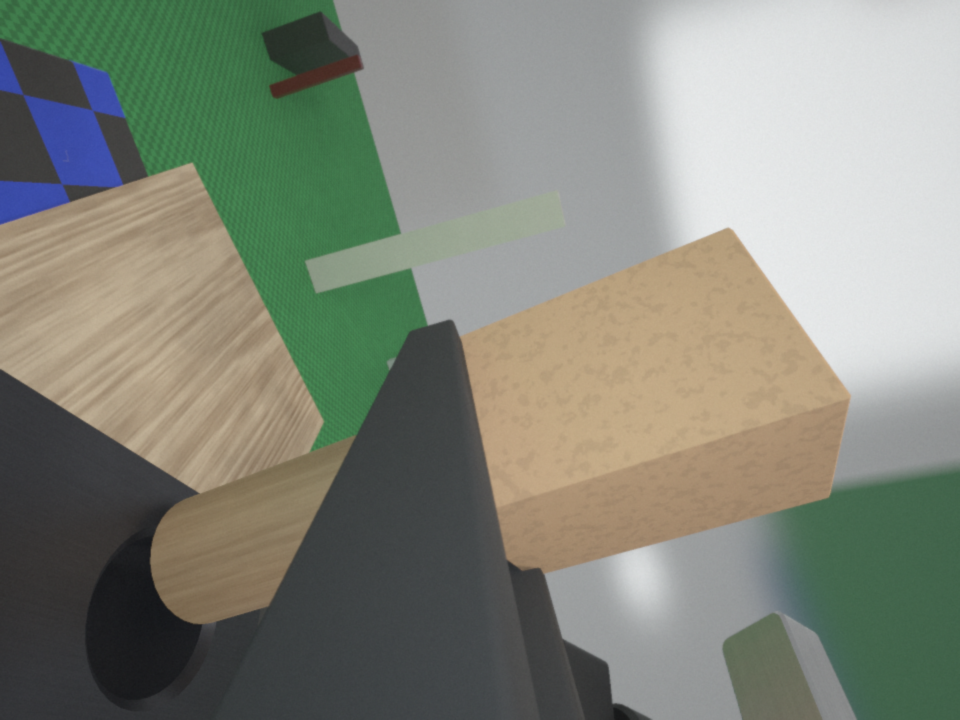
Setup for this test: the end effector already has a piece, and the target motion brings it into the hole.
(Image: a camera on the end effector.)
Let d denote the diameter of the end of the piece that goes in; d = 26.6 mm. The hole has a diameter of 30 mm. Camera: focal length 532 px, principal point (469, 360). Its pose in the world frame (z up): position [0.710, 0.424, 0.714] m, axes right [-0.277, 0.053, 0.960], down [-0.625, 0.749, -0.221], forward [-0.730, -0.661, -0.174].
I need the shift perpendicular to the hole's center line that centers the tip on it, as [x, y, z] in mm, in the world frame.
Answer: [2.3, 11.0, 0.0]

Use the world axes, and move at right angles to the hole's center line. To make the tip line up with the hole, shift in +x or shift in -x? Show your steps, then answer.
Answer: Move down in the image ≈ 9.2 mm, along [-0.41, 0.91, 0.00]
Move away from the camera ≈ -6.6 mm, along [-0.91, -0.41, 0.00]
x: 9.2 × -0.41 + -6.6 × -0.91 = 2.2 mm
So: +x

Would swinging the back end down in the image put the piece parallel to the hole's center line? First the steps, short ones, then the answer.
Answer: Tip at (205, 557)
50 mm back along its center line: (406, 489)
If it were straight, that would be at (423, 517)
The difference has a component of 28.4 px up in the image
At about 5.23 px/mm, that's 28.4 / 5.23 = 5.4 mm
Its back end leans asin(5.4 / 50) = 6° that way, so its tip points down in the image
So: Yes

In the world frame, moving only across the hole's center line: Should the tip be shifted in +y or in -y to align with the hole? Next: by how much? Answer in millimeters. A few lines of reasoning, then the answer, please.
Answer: Move down in the image ≈ 9.2 mm, along [-0.41, 0.91, 0.00]
Move away from the camera ≈ -6.6 mm, along [-0.91, -0.41, 0.00]
y: 9.2 × 0.91 + -6.6 × -0.41 = 11.1 mm
So: +y, 11.1 mm

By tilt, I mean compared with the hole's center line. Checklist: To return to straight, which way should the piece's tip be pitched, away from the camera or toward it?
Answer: The tip should be pitched 7° toward the camera.

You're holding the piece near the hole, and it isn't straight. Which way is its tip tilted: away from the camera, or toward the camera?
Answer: away

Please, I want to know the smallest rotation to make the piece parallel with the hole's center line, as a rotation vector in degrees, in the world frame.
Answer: [-3, -9, 0]

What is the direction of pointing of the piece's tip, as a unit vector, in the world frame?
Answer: [-0.16, 0.05, -0.99]

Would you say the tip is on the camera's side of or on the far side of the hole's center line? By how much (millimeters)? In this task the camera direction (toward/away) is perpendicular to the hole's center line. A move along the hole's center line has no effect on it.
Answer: Far side, 6.6 mm

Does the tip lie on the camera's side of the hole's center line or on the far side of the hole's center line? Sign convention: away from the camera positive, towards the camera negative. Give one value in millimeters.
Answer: +6.6
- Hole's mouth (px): (161, 611)
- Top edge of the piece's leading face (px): (199, 496)
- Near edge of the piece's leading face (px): (150, 564)
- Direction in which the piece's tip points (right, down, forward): [-0.90, 0.35, 0.25]
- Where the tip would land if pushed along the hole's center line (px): (185, 560)
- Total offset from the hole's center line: 11.3 mm
